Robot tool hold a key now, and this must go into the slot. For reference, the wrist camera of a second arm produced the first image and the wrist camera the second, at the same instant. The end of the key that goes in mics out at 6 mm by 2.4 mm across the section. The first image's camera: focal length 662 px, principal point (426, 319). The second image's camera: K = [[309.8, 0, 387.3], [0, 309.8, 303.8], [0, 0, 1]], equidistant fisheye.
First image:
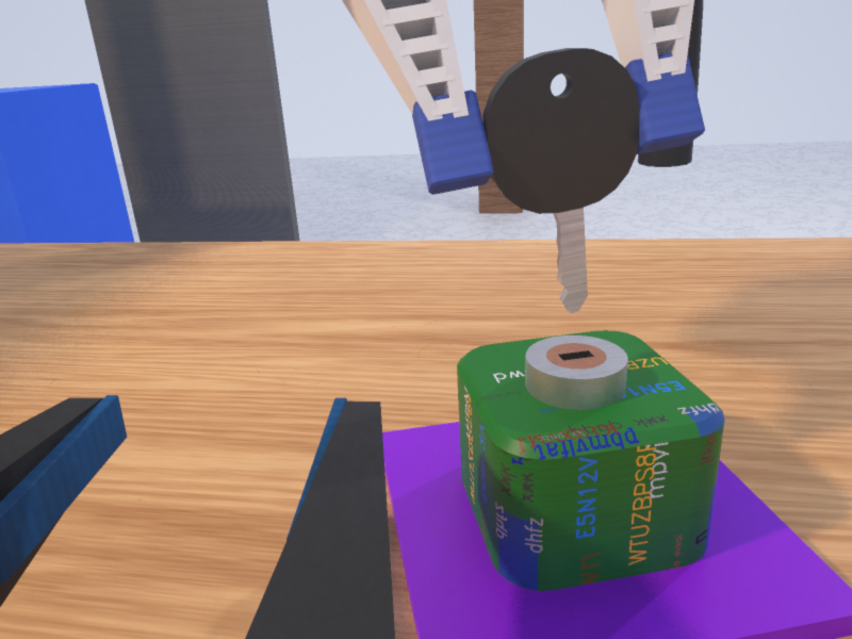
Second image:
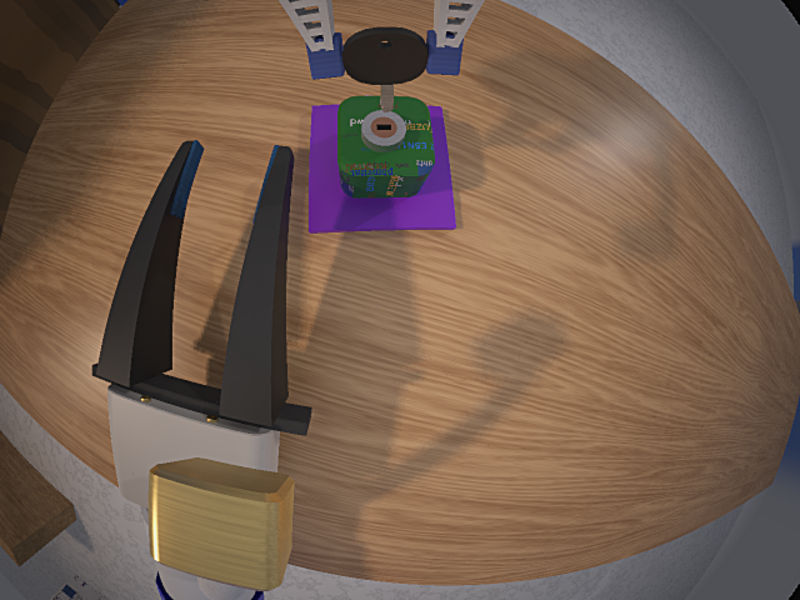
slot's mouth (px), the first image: (576, 355)
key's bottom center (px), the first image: (572, 310)
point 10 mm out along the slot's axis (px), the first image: (577, 310)
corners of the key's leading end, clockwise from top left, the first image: (565, 308), (574, 306), (578, 311), (569, 313)
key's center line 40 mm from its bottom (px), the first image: (560, 108)
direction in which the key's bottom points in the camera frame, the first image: [0.15, 0.88, 0.44]
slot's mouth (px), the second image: (384, 127)
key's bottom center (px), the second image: (386, 110)
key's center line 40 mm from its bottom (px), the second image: (385, 49)
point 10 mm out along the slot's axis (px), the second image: (386, 115)
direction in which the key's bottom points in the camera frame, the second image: [0.00, -0.05, 1.00]
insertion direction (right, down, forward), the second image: [-0.10, 0.00, 1.00]
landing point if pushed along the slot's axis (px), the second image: (384, 121)
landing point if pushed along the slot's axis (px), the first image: (570, 348)
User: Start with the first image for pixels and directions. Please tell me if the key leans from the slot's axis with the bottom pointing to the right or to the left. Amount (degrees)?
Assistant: right, 4°
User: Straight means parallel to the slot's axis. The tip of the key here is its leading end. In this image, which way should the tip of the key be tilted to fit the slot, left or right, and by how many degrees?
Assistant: Left, 4 degrees
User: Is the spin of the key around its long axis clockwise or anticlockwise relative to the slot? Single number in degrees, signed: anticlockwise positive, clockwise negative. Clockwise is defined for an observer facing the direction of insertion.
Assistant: -1
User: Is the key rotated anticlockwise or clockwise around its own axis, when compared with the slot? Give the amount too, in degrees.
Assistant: clockwise, 1°
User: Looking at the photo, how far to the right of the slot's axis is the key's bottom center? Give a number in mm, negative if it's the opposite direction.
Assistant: -1.1
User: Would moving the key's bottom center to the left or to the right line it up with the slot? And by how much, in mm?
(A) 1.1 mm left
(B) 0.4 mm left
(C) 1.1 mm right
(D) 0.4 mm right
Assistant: C
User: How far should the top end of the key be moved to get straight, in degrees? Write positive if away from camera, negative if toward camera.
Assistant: +5°
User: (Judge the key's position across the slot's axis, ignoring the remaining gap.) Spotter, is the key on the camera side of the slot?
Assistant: No
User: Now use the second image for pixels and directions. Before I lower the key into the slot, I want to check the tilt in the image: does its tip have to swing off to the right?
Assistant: No
